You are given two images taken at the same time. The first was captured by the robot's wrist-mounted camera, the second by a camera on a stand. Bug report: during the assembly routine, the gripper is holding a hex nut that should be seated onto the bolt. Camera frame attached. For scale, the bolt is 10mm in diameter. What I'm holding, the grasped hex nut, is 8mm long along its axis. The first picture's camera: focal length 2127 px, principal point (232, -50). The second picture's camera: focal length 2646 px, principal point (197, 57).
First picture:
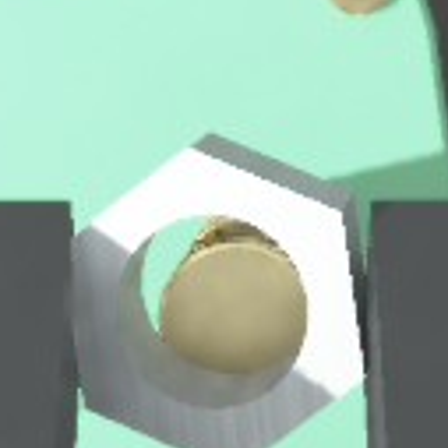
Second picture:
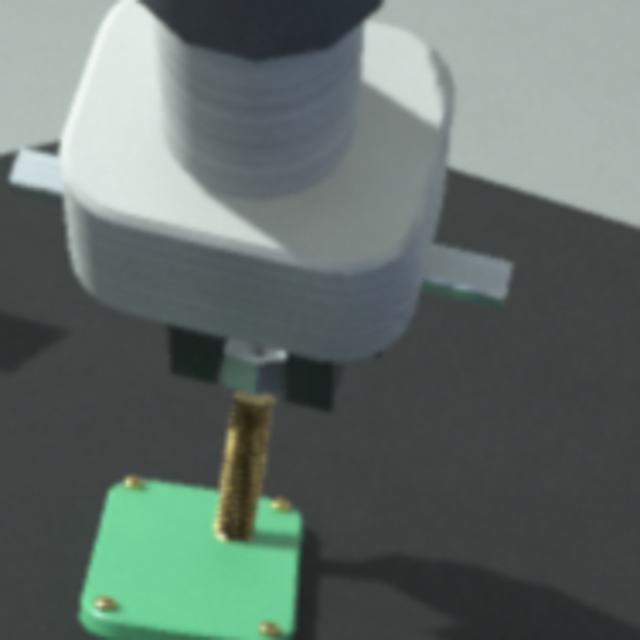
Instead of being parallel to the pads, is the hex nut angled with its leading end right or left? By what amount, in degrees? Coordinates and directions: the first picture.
right, 8.1°
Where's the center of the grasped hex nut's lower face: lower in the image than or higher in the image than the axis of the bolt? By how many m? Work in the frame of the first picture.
higher, 0.003 m
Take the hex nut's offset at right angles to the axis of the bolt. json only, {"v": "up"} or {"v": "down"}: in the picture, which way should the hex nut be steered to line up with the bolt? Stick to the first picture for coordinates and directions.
{"v": "down"}
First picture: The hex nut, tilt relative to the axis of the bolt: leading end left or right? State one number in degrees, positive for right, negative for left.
5.6
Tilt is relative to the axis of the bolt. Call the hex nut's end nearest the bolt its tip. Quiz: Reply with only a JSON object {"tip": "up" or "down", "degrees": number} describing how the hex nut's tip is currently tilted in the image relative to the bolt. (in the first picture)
{"tip": "up", "degrees": 4.0}
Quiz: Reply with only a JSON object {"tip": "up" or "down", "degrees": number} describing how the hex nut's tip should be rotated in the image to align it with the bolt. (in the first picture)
{"tip": "down", "degrees": 4.0}
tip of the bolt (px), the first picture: (236, 321)
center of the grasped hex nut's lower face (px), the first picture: (232, 283)
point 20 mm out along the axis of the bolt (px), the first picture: (220, 373)
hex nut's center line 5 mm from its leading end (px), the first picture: (220, 299)
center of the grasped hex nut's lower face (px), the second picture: (257, 380)
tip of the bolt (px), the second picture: (254, 397)
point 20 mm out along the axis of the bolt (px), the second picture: (265, 318)
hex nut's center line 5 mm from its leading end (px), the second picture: (258, 361)
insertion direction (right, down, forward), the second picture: [-0.13, 0.96, 0.24]
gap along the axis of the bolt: 0.003 m
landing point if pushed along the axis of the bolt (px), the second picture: (255, 393)
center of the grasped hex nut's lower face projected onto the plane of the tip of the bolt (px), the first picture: (234, 277)
